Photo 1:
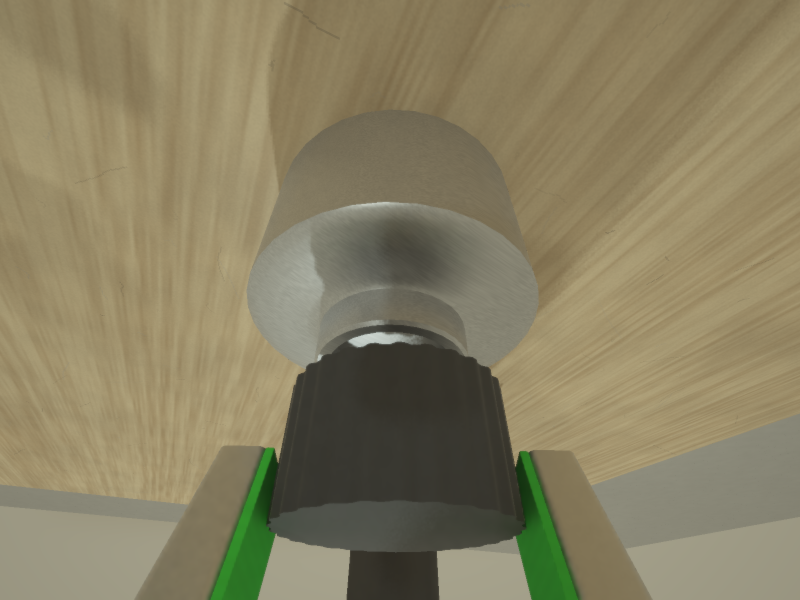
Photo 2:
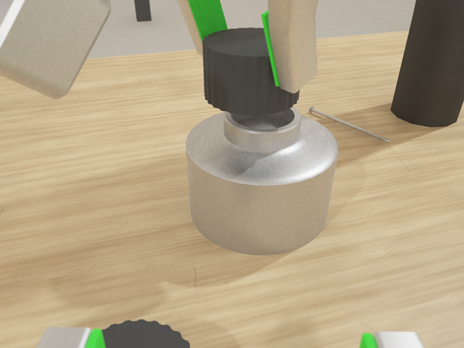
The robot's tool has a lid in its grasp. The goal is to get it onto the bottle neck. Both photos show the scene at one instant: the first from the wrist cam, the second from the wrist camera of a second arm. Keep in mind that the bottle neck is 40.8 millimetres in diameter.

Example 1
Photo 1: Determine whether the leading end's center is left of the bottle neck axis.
No
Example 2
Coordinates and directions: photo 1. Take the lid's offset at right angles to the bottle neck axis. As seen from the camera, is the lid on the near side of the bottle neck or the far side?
near
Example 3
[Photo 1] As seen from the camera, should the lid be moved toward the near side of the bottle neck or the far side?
far
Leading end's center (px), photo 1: (397, 399)
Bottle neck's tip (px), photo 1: (391, 369)
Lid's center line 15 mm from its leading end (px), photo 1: (396, 467)
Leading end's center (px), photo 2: (251, 95)
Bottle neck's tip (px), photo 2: (262, 114)
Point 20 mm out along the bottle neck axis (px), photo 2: (264, 77)
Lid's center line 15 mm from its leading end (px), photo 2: (252, 65)
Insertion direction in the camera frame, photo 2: [0.00, 0.82, 0.57]
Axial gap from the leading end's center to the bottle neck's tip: 12.1 mm
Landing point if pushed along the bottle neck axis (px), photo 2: (250, 116)
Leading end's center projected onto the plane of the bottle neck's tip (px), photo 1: (397, 354)
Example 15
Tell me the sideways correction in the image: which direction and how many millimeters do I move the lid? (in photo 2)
Right, 6.1 mm
